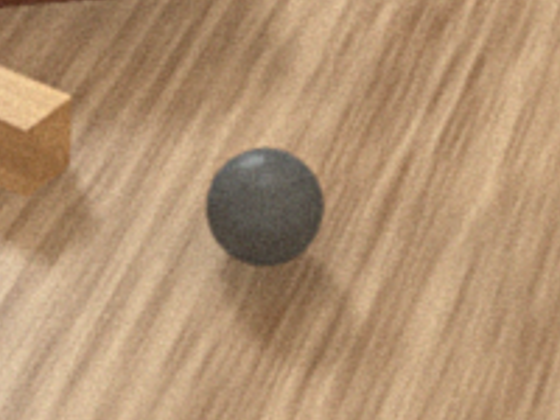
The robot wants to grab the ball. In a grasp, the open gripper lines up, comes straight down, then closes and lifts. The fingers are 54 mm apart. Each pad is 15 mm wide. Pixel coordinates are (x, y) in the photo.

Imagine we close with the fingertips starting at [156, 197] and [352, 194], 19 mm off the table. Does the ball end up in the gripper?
Yes
